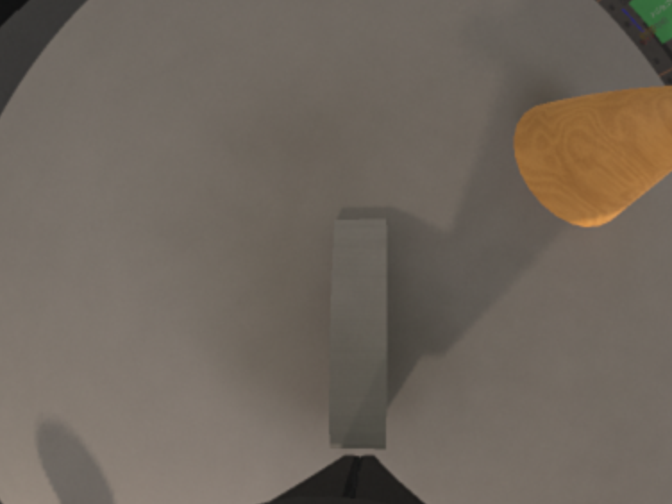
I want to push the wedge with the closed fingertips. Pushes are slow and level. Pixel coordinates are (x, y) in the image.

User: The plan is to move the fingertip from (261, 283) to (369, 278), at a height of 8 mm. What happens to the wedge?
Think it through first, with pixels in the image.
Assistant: In the image, it goes mostly right.
The center of mass is at (360, 353).
The push's line passes above the center of mass.
Pushing right, above the center of mass, turns it clockwise.
Answer: It slides, and turns clockwise by about 30° (seen from above).
